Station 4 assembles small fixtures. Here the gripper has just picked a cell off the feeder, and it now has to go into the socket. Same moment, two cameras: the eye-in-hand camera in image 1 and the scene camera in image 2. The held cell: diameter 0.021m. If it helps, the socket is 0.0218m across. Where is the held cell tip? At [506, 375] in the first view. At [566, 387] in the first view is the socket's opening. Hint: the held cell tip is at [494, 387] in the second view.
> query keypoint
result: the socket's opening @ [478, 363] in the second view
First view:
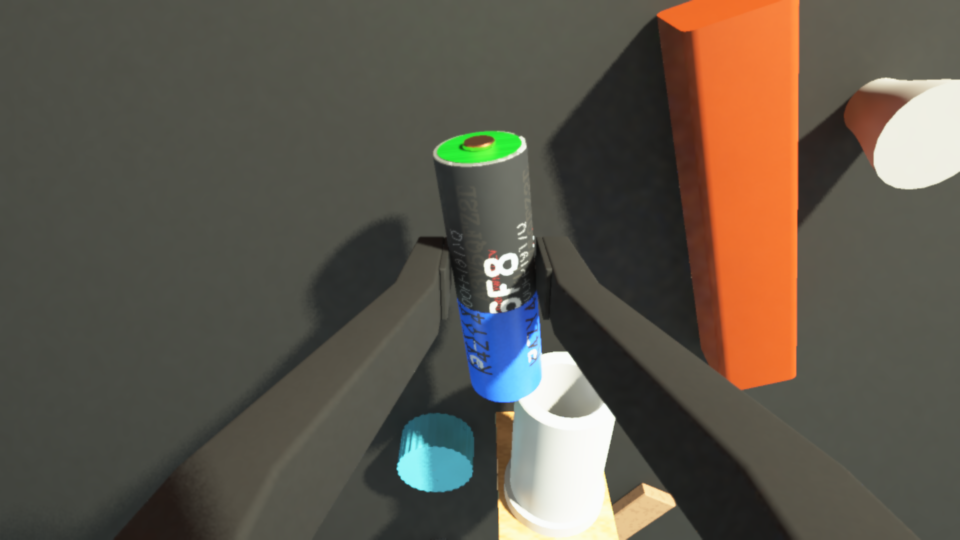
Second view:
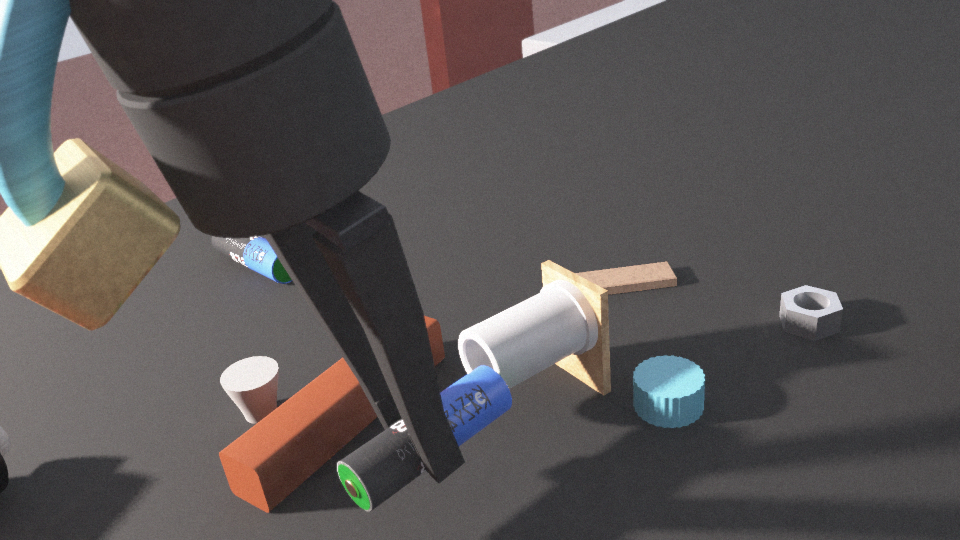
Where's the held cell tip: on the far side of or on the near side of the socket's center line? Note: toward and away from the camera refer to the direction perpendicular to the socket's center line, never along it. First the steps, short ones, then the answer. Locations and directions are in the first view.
The first view: leading end at [506, 375], socket at [566, 387]
The second view: leading end at [494, 387], socket at [478, 363]
Let g be the gap along the axis, d the offset away from the first view's camera, and s the offset to the right in the first view
s ≈ -17.8 mm
In the first view it looks 0.3 mm out along the axis: 0.69 g + 0.72 d + 0.06 s = 0.3
In the second view it looks 11.4 mm across the axis (down is positive): 0.65 d - 0.76 s = 11.4
Solving: g = 5.4 mm, d = -3.3 mm
Answer: near side

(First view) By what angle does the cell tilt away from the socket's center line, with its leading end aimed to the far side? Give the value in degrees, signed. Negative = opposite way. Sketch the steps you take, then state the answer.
Leading end at [506, 375]
50 mm back along its center line: [488, 225]
If it were straight, that would be at [512, 227]
The difference has a component of 1.7 px to the far side
At about 2.13 px/mm, that's 1.7 / 2.13 = 0.8 mm
Its rear end leans asin(0.8 / 50) = 1° that way, so its leading end points to the near side
Answer: -1
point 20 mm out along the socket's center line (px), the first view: [573, 337]
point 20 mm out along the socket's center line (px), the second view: [439, 384]
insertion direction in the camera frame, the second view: [0.80, -0.37, 0.47]
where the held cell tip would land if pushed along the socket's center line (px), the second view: [504, 381]
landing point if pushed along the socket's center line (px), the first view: [506, 388]
